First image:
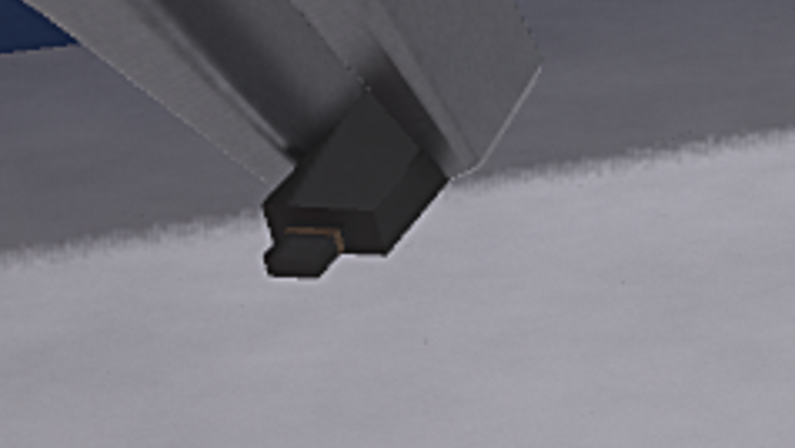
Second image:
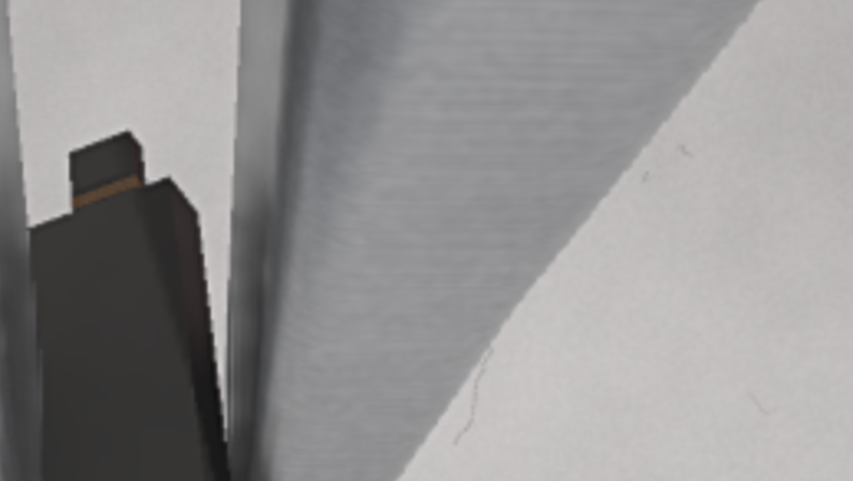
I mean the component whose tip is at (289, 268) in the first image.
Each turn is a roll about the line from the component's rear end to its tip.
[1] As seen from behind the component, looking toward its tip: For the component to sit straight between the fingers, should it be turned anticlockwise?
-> No
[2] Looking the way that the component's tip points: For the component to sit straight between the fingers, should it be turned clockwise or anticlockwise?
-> Clockwise
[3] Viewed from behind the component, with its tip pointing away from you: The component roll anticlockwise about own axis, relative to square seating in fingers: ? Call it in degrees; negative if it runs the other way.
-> 26
